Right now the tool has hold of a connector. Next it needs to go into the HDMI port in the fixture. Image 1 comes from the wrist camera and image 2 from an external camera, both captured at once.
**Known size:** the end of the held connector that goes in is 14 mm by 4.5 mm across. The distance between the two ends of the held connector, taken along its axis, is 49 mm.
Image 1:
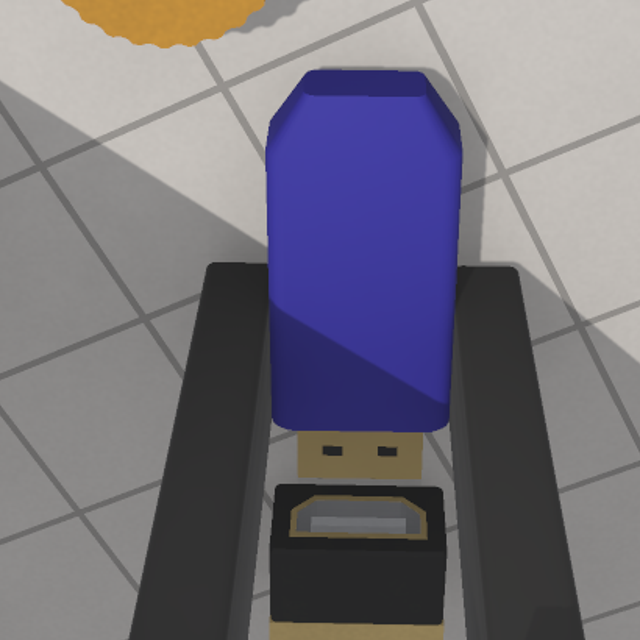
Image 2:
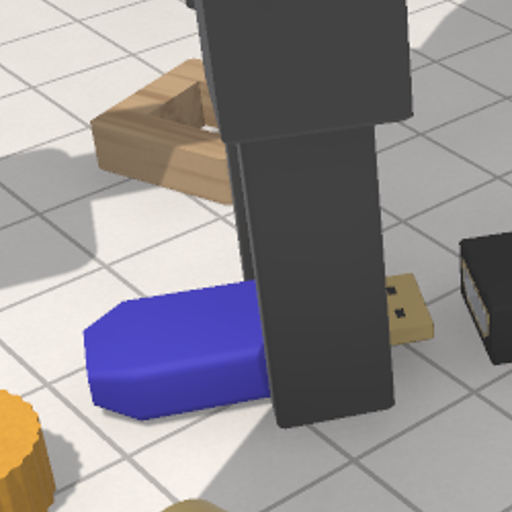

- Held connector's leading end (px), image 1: (359, 465)
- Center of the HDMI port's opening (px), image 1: (358, 516)
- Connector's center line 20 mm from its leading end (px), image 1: (361, 324)
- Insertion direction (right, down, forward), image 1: [-0.02, 0.90, 0.43]
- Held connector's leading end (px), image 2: (424, 309)
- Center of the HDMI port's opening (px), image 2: (475, 301)
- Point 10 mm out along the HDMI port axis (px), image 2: (411, 312)
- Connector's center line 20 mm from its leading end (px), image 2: (292, 331)
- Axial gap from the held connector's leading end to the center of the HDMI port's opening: 8 mm
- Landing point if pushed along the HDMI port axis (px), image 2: (475, 300)
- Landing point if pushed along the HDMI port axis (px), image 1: (358, 518)

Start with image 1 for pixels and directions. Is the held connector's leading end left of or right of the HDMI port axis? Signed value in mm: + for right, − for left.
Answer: 0

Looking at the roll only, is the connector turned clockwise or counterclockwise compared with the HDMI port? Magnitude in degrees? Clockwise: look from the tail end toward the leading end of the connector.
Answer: 0°

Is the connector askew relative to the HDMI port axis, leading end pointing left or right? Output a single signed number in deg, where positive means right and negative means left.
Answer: 0

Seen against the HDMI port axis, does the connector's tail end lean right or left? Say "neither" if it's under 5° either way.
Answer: neither

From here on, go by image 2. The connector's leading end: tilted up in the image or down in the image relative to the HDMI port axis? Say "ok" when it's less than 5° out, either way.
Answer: ok
